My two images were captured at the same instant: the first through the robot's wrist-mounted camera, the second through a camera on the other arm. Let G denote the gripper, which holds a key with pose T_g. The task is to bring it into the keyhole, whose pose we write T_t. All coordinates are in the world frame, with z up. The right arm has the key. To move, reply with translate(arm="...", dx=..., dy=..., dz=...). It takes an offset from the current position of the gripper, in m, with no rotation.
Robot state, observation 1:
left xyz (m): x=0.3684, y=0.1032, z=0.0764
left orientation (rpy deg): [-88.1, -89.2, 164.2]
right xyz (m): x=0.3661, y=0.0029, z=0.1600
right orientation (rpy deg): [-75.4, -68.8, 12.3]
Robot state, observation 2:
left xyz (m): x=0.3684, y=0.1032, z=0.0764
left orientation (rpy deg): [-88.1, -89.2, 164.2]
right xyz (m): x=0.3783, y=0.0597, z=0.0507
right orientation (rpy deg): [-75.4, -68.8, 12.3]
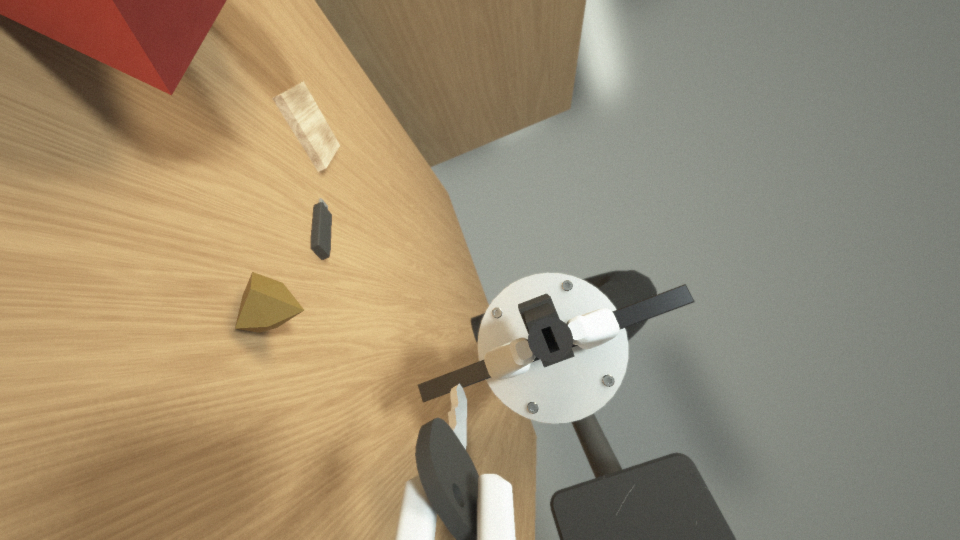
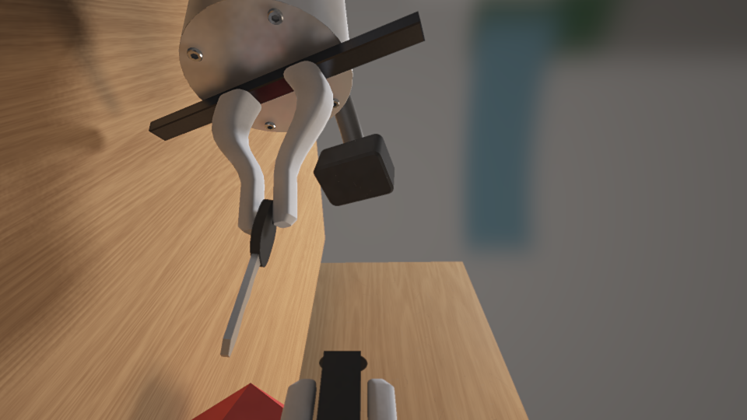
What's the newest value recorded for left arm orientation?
[-88.1, -89.2, 164.2]
